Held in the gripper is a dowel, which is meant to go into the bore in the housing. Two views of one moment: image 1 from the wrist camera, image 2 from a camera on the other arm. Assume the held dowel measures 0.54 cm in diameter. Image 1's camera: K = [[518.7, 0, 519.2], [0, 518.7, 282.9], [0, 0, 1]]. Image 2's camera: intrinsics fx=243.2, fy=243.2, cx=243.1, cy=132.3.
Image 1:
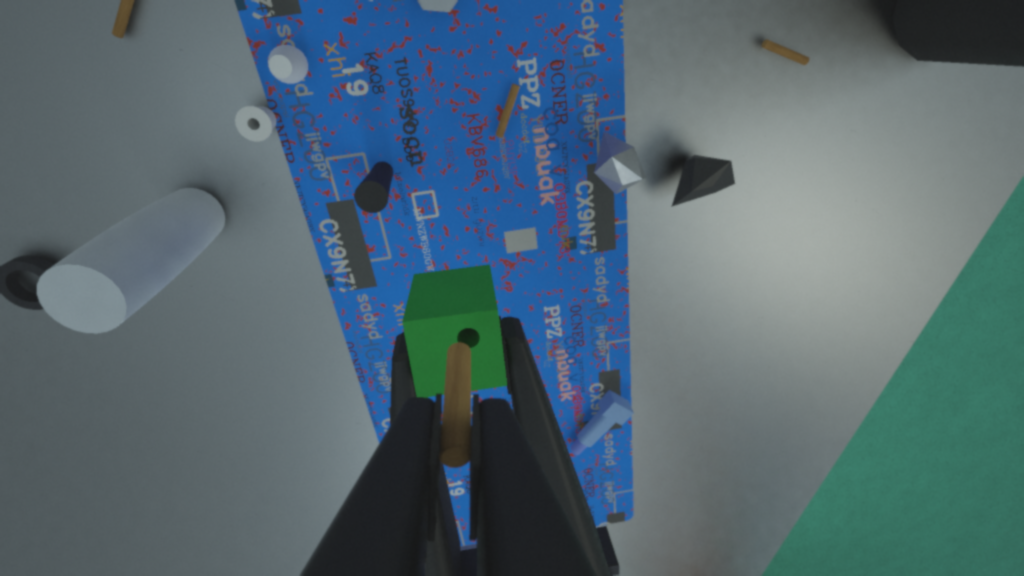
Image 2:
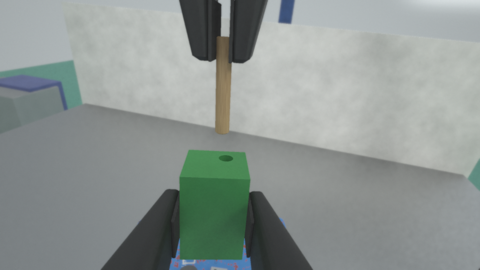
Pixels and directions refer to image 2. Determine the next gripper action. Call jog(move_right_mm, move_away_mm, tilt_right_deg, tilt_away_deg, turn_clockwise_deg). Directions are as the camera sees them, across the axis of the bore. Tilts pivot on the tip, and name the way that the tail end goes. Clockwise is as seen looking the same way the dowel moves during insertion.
jog(2.1, -1.8, 2, 3, 0)
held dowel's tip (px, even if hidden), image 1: [459, 351]
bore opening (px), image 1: [468, 338]
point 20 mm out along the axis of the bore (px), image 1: [469, 379]
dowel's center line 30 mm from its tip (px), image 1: [455, 439]
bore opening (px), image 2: [225, 158]
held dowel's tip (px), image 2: [222, 132]
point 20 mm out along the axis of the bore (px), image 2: [229, 109]
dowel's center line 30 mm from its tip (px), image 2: [224, 51]
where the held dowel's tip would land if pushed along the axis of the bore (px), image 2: [220, 155]
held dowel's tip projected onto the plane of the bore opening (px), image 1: [459, 332]

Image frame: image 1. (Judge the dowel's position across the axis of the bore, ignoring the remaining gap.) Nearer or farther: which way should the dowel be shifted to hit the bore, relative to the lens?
Farther

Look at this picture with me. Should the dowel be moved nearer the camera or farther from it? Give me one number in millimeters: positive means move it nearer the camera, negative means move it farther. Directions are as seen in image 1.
-1.6 mm

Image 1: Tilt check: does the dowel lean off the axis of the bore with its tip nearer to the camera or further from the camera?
nearer

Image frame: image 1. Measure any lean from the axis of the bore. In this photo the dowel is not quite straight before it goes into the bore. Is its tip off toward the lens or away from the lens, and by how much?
Toward the lens, 4°
